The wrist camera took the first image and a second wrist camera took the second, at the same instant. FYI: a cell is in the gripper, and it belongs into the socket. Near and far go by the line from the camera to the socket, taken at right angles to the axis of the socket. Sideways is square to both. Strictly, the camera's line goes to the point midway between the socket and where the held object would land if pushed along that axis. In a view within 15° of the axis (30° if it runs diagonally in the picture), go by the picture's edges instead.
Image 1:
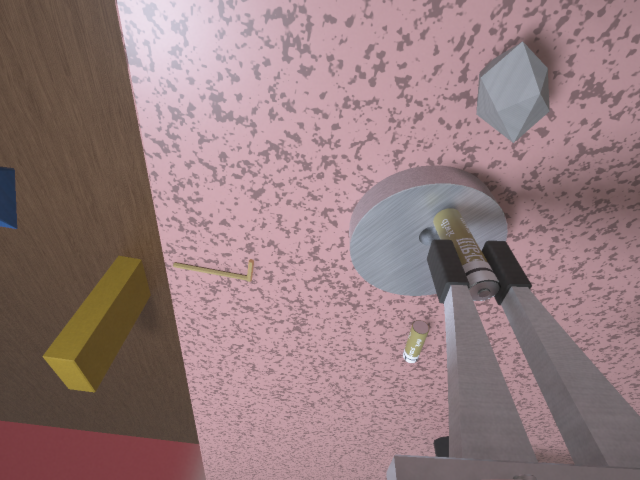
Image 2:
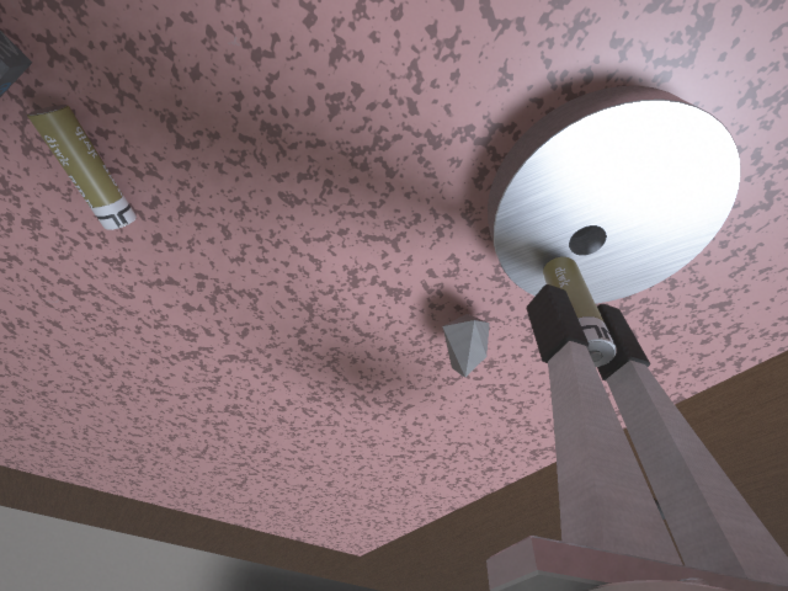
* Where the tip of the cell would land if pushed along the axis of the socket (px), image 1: (445,215)
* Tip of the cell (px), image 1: (446,218)
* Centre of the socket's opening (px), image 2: (587,240)
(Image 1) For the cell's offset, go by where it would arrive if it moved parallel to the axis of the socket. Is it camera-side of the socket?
Yes.
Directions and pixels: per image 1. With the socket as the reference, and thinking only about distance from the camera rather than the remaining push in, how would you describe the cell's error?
Closer to the camera than the target
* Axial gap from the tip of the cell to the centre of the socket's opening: 3.1 mm
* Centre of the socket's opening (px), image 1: (432,236)
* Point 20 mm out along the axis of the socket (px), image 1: (440,260)
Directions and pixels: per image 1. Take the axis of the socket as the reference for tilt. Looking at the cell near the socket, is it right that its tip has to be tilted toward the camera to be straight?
No
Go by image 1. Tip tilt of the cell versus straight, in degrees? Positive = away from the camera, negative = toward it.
-2°
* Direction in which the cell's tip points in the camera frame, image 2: [0.10, -0.63, 0.77]
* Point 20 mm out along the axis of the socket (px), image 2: (605,269)
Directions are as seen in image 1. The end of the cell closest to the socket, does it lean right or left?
It leans left.
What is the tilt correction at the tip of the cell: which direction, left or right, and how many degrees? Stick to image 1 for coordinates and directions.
Right, 3°
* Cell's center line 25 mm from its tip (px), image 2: (574,306)
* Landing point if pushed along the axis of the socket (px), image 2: (557,265)
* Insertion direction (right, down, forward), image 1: [0.05, -0.67, 0.74]
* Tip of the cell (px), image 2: (559,269)
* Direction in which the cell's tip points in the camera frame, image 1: [-0.01, -0.67, 0.74]
